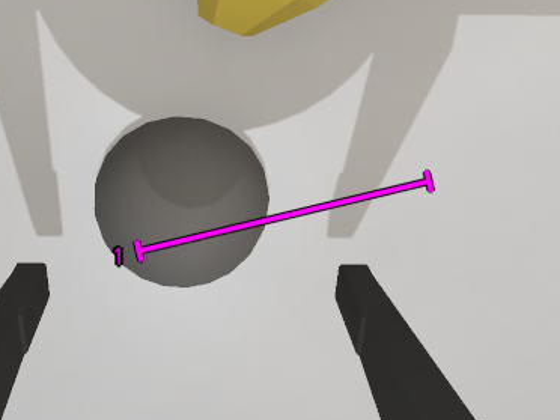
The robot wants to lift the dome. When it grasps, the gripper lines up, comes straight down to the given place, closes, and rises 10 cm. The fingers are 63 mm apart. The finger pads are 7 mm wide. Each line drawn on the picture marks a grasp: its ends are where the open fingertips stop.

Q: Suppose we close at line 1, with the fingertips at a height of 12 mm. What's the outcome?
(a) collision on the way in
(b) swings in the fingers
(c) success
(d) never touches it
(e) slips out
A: a
